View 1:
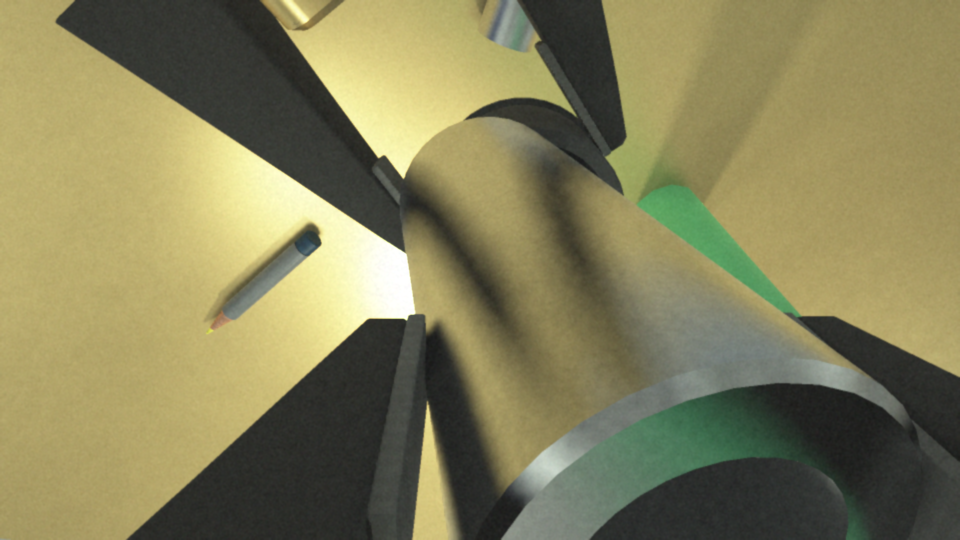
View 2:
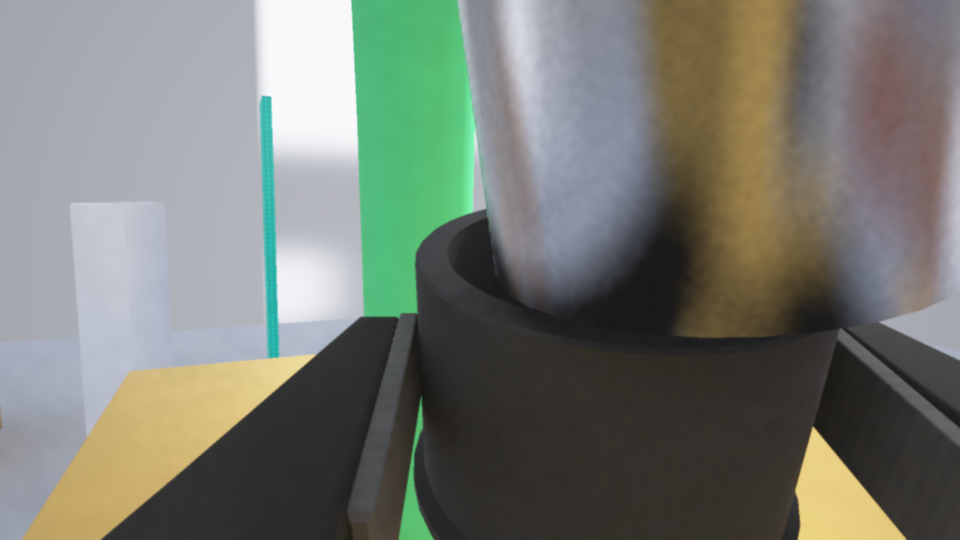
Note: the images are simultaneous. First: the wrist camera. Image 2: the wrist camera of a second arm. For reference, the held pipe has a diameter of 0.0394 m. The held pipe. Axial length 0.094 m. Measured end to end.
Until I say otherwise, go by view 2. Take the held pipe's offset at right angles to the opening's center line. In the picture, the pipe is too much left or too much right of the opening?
Too much right

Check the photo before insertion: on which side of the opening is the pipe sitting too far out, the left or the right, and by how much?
The right, 9 mm

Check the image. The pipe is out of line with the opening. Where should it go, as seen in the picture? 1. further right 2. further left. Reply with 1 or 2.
2

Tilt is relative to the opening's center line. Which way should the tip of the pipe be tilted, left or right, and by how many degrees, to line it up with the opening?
Left, 9 degrees

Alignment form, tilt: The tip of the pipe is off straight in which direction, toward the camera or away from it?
The tip is off straight by 2° toward the camera.

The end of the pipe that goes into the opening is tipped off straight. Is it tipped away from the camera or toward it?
toward

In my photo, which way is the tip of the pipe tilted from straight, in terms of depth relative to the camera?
Toward the camera

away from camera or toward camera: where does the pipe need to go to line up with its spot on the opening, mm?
away from camera, 10 mm

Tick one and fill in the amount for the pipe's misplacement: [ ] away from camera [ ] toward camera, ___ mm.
Toward camera, 10 mm

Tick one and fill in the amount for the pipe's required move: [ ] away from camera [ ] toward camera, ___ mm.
Away from camera, 10 mm
